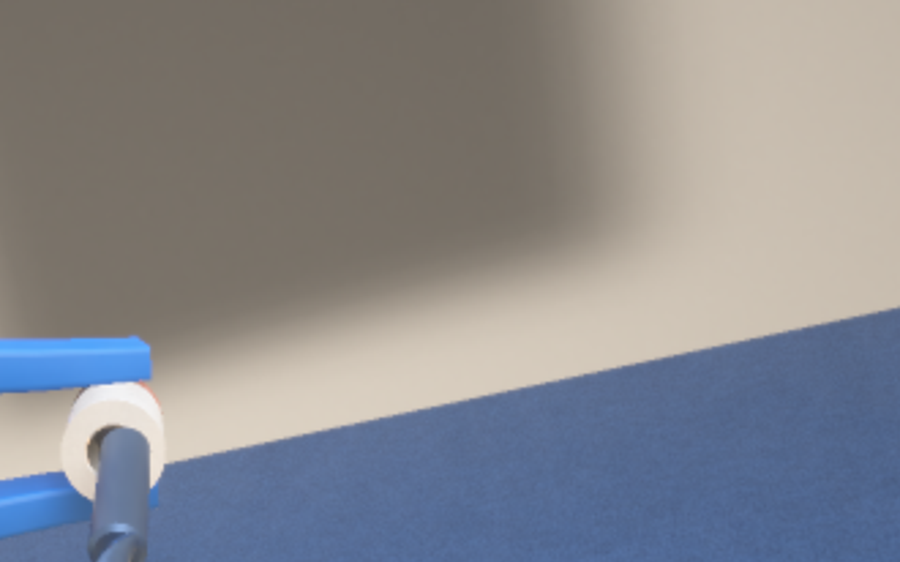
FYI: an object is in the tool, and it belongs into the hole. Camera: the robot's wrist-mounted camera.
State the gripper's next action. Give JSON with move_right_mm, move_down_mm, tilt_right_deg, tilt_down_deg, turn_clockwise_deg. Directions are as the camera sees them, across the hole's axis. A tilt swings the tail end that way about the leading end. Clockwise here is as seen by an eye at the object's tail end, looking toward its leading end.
{"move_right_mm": -2.7, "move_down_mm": 1.5, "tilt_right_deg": 1, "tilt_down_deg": -10, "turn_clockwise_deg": 0}
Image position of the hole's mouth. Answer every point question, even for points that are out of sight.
[113, 453]
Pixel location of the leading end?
[125, 449]
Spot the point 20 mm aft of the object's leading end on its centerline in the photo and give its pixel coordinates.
[122, 488]
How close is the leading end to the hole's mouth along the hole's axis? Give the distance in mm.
Unclear from nearly end-on: probably 0 to 7 mm. A look from the side would help.
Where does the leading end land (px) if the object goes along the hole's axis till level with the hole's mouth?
[125, 446]
